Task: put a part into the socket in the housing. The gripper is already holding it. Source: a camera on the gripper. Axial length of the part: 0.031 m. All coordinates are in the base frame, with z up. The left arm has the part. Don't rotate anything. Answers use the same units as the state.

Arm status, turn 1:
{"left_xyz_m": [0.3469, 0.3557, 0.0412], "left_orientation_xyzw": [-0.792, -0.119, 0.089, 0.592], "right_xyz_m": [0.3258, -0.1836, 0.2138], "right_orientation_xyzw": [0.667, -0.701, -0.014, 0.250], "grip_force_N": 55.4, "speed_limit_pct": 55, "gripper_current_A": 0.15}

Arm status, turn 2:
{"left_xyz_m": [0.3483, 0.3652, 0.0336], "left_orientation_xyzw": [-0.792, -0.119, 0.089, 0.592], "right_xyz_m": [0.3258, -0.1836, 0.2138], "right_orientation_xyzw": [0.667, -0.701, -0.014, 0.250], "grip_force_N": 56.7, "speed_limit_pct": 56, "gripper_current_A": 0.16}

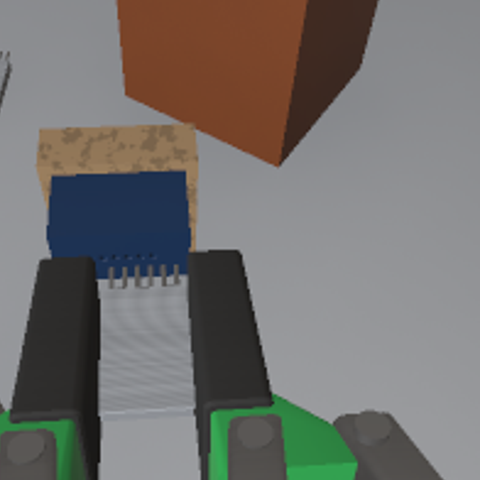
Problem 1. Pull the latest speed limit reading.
56%

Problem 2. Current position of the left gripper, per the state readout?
[0.3483, 0.3652, 0.0336]

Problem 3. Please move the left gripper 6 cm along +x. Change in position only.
[0.0600, 0.0000, 0.0000]

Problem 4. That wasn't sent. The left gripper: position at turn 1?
[0.3469, 0.3557, 0.0412]
